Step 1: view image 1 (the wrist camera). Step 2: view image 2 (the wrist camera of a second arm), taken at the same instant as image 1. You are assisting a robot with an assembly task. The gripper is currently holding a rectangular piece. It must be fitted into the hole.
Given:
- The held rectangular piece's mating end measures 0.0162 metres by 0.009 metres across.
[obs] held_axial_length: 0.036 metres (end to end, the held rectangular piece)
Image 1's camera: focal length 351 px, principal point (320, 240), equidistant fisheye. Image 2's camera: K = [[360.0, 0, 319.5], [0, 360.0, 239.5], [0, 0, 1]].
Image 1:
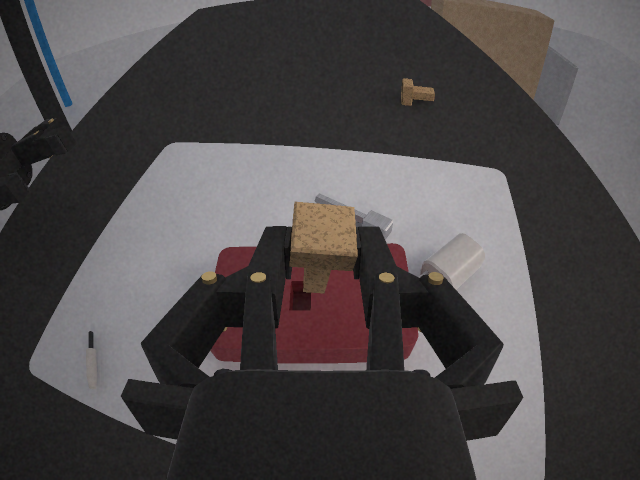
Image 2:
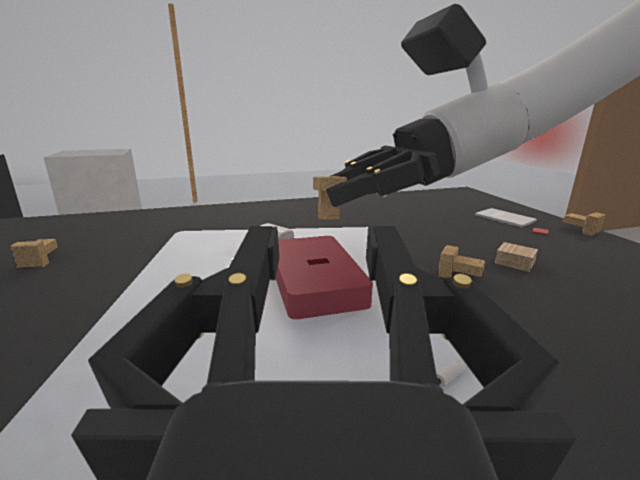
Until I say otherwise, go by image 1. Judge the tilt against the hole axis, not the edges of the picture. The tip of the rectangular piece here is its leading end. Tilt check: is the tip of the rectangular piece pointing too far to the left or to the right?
left
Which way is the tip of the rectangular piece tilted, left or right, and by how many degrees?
Left, 9 degrees
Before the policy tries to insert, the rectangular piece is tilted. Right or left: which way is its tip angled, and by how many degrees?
Left, 9 degrees
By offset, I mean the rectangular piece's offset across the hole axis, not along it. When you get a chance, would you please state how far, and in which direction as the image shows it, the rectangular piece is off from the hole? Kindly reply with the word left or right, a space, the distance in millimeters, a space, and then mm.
right 7.6 mm
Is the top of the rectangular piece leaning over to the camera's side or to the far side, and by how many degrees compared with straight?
To the camera's side, 5 degrees.
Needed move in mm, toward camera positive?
-12.8 mm
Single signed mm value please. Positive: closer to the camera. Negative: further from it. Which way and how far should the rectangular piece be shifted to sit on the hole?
-12.8
